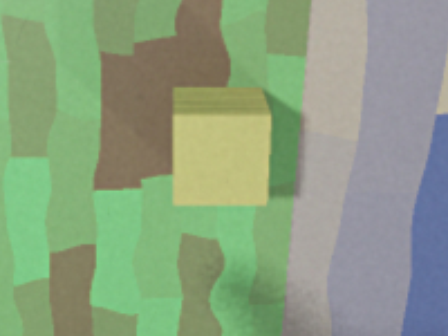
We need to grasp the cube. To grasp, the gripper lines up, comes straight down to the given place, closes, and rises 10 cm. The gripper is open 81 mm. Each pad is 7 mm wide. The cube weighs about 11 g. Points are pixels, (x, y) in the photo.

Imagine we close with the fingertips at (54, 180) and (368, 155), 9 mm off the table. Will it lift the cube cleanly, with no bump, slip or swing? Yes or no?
Yes
